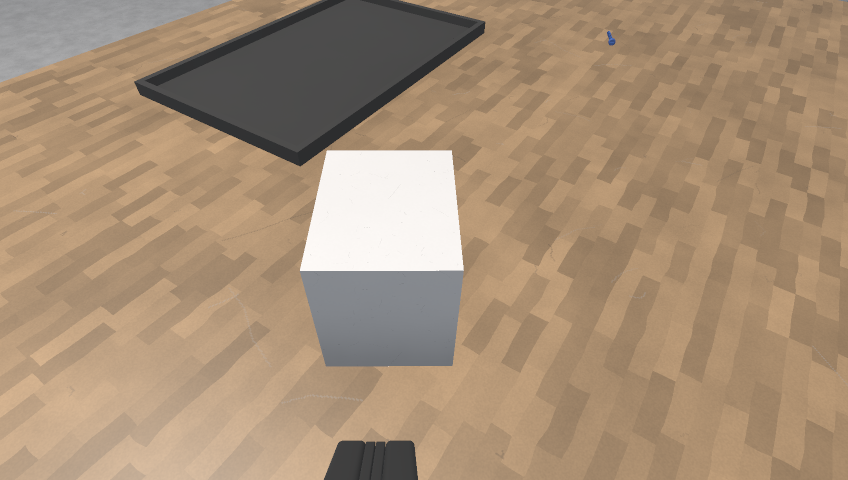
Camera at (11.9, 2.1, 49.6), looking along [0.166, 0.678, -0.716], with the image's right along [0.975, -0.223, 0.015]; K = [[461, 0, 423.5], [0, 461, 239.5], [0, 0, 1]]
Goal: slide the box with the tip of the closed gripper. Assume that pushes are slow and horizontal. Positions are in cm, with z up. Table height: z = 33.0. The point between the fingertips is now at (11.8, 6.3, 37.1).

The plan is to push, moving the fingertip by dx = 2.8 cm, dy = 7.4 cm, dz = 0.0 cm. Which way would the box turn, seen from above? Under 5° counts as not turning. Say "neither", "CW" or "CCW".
CCW
